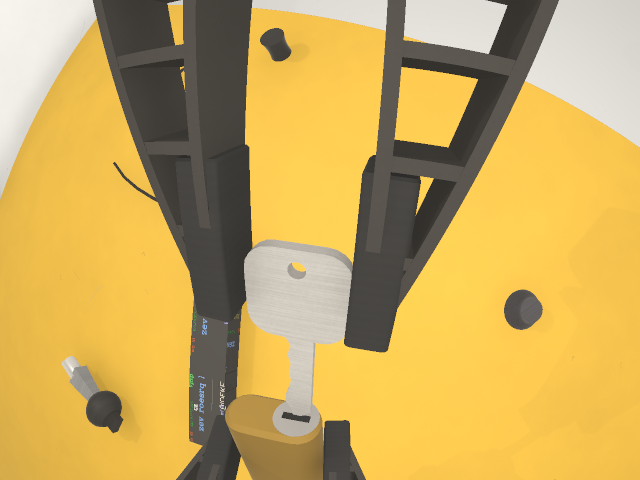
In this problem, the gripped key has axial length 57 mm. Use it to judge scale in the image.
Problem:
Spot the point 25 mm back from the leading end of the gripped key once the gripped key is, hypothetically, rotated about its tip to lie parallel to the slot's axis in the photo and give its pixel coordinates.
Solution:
(289, 355)

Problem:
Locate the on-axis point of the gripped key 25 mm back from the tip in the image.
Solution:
(297, 357)

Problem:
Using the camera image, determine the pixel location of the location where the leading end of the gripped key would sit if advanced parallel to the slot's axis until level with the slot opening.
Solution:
(297, 412)

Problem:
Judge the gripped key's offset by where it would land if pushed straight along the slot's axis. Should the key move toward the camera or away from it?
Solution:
toward

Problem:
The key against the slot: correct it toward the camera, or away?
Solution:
toward the camera

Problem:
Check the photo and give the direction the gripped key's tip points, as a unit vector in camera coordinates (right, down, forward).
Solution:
[-0.05, 0.88, 0.47]

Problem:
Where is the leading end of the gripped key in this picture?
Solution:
(297, 412)

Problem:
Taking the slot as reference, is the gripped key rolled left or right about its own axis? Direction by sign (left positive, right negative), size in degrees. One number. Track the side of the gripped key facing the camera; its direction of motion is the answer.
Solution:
0

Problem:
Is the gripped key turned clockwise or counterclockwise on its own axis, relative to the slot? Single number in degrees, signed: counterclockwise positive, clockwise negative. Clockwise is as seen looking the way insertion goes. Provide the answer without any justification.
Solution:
0

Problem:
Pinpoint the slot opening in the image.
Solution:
(296, 417)

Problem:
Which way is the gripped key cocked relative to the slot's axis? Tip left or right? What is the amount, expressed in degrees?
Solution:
5 deg left

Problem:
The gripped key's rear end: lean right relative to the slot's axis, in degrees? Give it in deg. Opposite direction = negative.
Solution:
5

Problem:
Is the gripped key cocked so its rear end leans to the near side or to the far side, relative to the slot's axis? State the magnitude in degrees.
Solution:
2 deg to the near side

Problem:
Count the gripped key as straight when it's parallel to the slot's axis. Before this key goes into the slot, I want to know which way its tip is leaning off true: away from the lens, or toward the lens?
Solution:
Away from the lens

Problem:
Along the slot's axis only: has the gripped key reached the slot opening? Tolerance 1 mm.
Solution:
Yes
